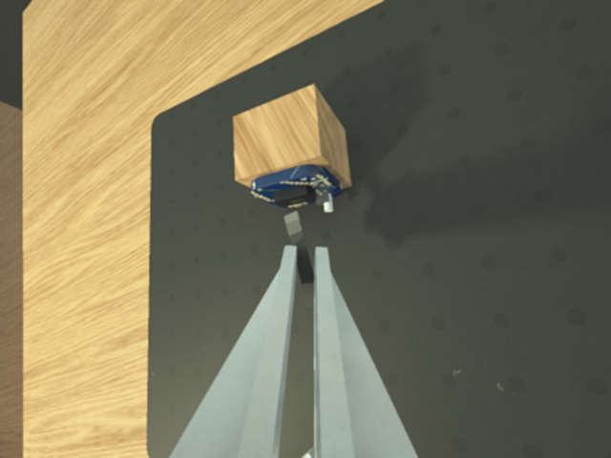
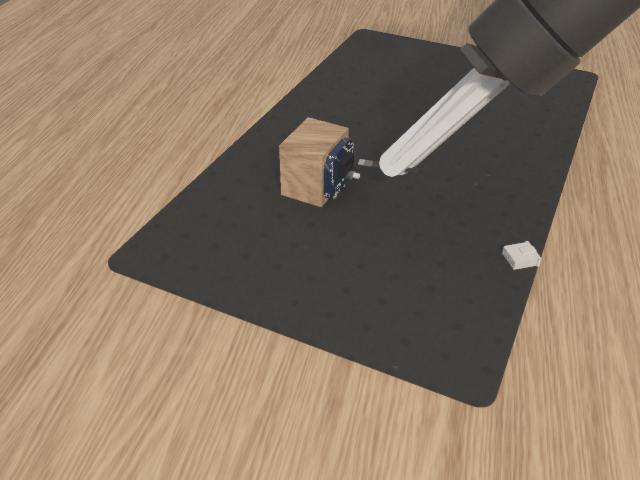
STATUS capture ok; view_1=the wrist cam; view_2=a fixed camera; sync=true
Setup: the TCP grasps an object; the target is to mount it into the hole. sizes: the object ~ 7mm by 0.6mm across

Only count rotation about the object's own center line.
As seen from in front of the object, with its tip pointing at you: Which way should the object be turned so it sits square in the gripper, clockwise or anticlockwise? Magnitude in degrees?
27 degrees anticlockwise
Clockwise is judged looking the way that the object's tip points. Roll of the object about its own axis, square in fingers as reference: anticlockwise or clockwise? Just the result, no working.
Anticlockwise
